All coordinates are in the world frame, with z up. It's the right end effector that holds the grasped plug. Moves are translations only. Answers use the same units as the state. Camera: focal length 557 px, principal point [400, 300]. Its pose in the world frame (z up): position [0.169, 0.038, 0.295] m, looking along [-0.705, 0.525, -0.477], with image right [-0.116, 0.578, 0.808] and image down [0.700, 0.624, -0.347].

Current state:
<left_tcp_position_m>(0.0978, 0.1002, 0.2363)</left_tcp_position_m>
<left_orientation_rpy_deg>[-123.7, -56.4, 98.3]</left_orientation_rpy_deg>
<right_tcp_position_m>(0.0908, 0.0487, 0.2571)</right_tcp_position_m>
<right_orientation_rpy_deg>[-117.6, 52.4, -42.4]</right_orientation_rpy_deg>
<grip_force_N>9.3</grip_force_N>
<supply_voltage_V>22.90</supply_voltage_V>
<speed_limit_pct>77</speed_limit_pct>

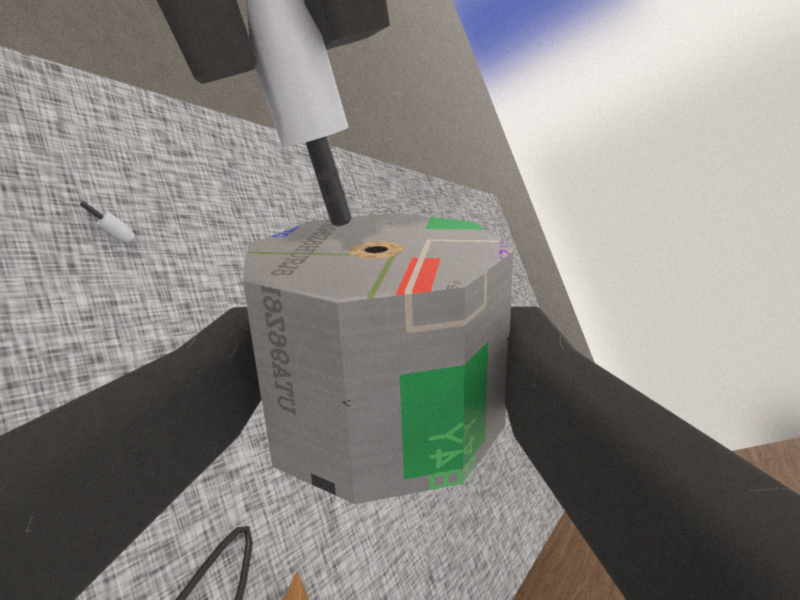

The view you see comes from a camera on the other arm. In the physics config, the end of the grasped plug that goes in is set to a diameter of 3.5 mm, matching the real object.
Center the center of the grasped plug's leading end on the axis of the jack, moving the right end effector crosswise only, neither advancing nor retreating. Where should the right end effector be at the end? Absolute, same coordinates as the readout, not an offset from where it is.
(0.0879, 0.0521, 0.2605)
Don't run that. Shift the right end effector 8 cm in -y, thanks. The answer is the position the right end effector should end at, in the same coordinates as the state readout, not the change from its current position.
(0.0908, -0.0313, 0.2571)
